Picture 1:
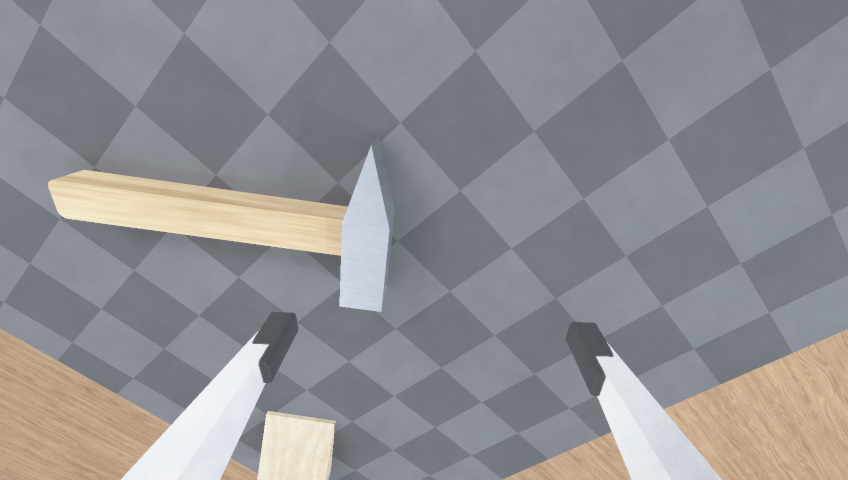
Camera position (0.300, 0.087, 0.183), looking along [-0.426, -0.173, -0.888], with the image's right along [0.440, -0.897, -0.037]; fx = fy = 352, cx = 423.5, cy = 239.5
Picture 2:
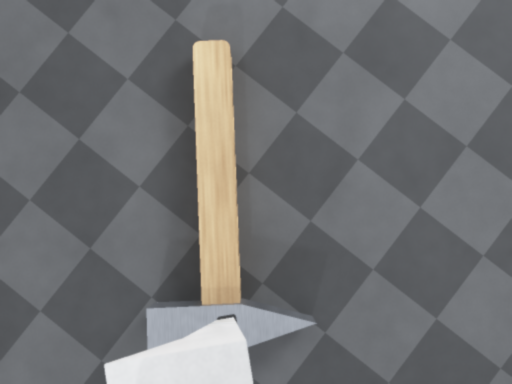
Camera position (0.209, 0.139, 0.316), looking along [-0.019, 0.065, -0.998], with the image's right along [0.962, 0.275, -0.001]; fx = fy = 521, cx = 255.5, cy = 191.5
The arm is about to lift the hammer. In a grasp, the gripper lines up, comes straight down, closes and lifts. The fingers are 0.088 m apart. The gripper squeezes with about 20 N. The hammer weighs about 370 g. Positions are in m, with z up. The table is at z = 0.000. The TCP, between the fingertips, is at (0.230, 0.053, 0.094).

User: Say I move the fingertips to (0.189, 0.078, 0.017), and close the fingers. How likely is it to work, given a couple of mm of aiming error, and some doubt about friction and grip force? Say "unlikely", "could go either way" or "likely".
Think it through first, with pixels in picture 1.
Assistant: Open fingertips: (282, 263) and (439, 268)
Their height above the table: 0.017 m
Way in: clear.
The fingers overlap it by 0.007 m from their tips.
Width at the pads: 0.024 m
Once gripped, the pads press on it about 5° from head-on.
Weight: about 370 g
Center of mass: (352, 239), 0.015 m horizontally from the middle of where it's gripped
The pads can hold that.
Answer: likely

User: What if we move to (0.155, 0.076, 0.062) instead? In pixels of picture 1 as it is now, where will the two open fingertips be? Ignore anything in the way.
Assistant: (232, 366) and (411, 373)

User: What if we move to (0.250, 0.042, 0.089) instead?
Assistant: (354, 281) and (630, 290)

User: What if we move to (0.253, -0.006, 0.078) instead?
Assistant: (483, 306) and (725, 314)

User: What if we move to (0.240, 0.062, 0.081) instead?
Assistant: (294, 265) and (551, 272)
